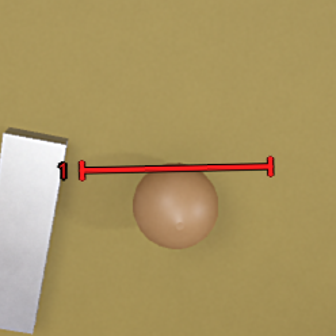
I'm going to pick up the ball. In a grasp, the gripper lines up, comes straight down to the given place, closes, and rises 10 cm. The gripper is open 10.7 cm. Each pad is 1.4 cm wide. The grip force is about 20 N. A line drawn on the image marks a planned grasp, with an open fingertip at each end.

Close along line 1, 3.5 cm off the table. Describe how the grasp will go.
It slips out as the fingers close.
